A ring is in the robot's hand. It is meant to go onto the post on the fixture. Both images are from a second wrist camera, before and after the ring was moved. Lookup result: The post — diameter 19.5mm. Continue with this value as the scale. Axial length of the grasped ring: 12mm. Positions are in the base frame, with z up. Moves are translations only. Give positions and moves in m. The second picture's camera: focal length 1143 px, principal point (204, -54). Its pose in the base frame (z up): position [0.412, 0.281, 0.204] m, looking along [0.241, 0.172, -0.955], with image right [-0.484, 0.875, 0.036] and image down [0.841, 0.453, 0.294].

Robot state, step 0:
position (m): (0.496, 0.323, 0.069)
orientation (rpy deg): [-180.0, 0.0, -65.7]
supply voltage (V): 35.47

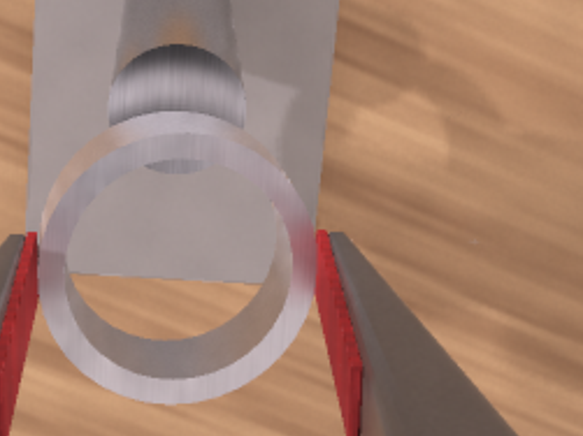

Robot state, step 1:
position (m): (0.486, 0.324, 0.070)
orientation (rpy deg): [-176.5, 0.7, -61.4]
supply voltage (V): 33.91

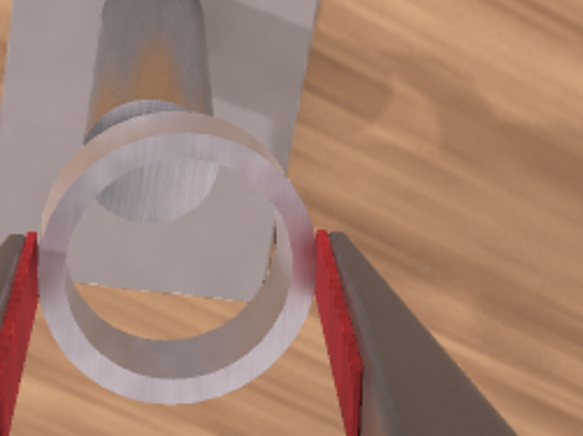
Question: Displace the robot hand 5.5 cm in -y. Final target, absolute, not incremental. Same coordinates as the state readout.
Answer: (0.486, 0.269, 0.070)
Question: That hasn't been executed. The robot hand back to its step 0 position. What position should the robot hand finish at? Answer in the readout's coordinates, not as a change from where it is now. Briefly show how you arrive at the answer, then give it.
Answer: Now at (0.486, 0.324, 0.070)
Move by (0.010, -0.001, -0.001)
x: 0.486 + 0.010 = 0.496
y: 0.324 - 0.001 = 0.323
z: 0.070 - 0.001 = 0.069
Final answer: (0.496, 0.323, 0.069)
